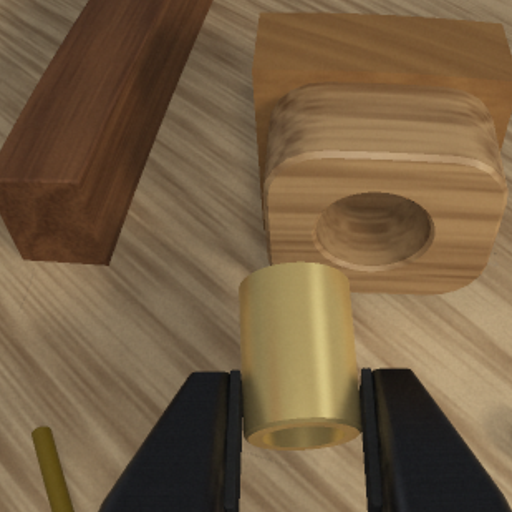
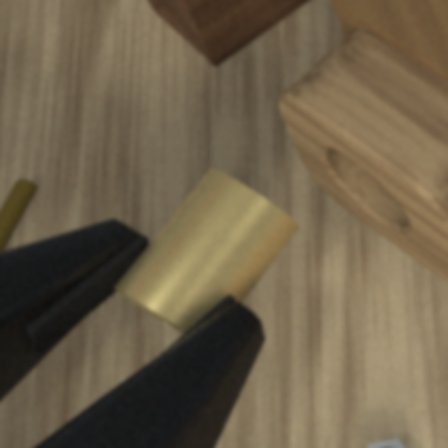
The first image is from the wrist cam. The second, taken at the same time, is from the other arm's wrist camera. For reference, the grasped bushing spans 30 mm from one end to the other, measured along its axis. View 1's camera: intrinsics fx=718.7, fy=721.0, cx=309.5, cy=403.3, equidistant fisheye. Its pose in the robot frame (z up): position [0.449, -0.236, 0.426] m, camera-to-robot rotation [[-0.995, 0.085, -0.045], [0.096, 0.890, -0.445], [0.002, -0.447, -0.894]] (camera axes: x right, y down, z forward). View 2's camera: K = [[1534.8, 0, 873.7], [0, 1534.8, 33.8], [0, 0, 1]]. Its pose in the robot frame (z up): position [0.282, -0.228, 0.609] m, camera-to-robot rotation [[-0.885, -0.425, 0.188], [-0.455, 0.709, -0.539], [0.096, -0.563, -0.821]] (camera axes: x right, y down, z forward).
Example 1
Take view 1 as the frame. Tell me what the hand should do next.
Tilt the grasped bushing's rear end 4.7° left and 10.0° to the near side, pivoting on its leading end. Shift the grasped bushing 16 mm right and 2 mm to the far side. Then guide it straight in.
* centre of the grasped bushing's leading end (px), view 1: [294, 288]
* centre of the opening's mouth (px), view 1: [373, 234]
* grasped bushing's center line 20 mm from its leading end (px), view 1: [300, 385]
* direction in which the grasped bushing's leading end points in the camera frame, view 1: [-0.07, -0.96, 0.29]
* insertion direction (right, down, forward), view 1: [0.02, -0.89, 0.45]
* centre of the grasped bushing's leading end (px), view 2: [255, 198]
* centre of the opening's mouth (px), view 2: [365, 190]
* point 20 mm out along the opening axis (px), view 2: [295, 258]
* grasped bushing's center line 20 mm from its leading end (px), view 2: [192, 278]
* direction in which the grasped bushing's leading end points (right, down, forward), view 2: [0.49, -0.78, 0.39]
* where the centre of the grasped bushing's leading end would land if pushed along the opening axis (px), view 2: [309, 148]
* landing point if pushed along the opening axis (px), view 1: [296, 229]
